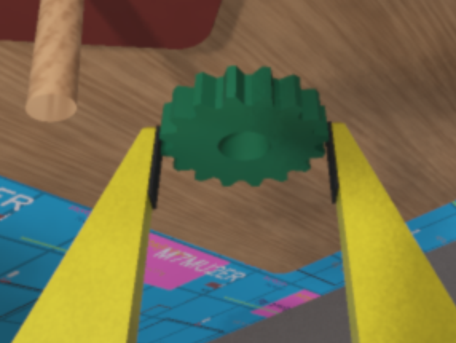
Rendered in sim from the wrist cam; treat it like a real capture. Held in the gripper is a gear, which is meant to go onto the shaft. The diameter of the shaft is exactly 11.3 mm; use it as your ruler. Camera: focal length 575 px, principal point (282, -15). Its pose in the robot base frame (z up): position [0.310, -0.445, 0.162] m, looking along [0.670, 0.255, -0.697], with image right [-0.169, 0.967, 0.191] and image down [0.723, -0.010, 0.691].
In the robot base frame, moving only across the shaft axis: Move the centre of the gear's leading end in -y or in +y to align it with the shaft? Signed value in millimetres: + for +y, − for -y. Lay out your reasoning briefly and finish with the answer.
Move right ≈ -43.8 mm, along [-0.03, 1.00, 0.00]
Move away from the camera ≈ 7.5 mm, along [1.00, 0.03, 0.00]
y: -43.8 × 1.0 + 7.5 × 0.03 = -43.6 mm
=> -43.6

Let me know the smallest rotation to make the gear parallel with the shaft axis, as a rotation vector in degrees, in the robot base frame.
[-9, 0, 0]

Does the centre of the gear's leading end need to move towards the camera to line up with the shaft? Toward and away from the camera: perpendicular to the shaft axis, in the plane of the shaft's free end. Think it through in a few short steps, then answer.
Leading end at (244, 115), shaft at (51, 108)
Gap along the axis ≈ 11.5 mm
Pushed straight on, it lands at (237, 75)
Its miss has a component of 18.7 px towards the camera
Scale that way ≈ 2.49 px/mm
Offset = 18.7 / 2.49 = 7.5 mm
=> No

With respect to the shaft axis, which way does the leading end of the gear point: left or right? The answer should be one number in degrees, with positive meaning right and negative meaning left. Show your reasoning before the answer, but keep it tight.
Leading end at (244, 115)
10 mm back along its center line: (244, 154)
If it were straight, that would be at (251, 154)
The difference has a component of 6.7 px left
At about 4.53 px/mm, that's 6.7 / 4.53 = 1.5 mm
Its tail end leans asin(1.5 / 10) = 9° that way, so its leading end points right
=> 9

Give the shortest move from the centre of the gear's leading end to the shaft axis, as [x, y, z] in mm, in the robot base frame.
[8.8, -43.5, 0.0]
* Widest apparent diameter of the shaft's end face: 51 px
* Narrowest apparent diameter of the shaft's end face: 28 px
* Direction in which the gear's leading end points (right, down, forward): [-0.04, -0.69, 0.72]
